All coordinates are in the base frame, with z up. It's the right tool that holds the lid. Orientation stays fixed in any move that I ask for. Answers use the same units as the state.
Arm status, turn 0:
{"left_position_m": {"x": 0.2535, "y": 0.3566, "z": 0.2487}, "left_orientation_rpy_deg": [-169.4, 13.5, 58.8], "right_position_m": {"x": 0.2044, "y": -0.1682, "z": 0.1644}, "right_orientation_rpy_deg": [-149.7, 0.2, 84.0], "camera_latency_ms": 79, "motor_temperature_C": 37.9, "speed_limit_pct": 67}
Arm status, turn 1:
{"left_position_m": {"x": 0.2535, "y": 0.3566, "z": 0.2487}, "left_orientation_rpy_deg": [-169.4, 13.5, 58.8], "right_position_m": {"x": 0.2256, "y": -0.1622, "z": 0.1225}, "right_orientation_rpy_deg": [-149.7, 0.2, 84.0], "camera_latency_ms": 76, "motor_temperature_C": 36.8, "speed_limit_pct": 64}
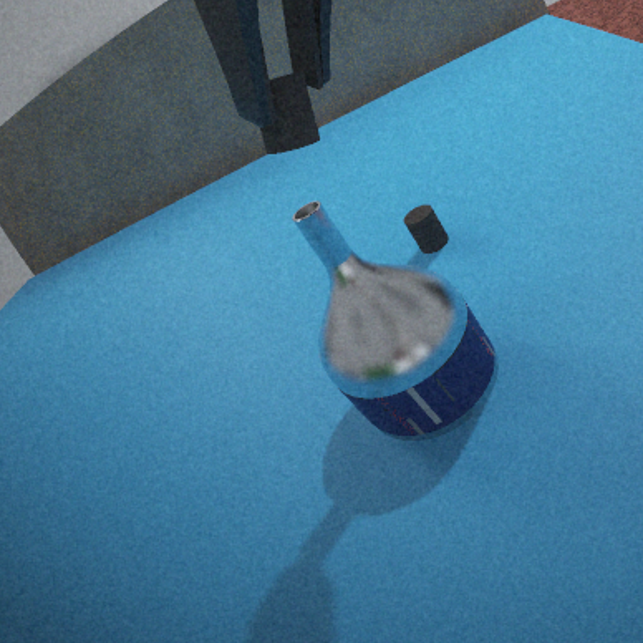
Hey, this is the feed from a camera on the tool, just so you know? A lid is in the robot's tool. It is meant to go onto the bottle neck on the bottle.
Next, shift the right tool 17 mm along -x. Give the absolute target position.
{"x": 0.2086, "y": -0.1622, "z": 0.1225}
